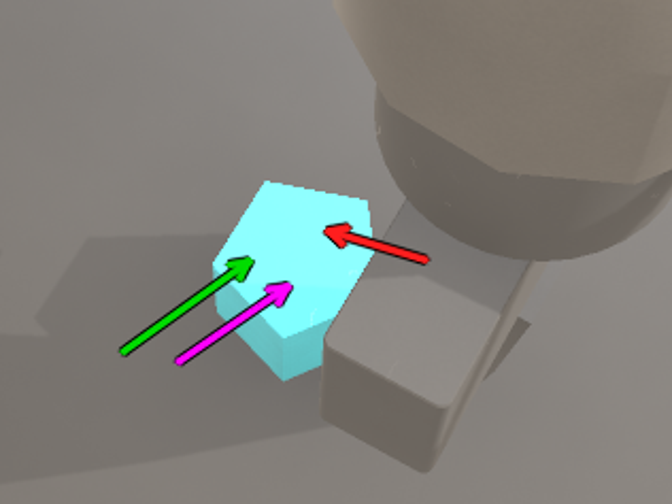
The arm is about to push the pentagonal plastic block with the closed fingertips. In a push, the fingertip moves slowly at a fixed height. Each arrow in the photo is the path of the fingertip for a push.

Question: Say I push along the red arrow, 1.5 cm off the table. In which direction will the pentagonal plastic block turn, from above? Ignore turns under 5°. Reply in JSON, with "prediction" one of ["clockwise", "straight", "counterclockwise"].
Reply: {"prediction": "counterclockwise"}
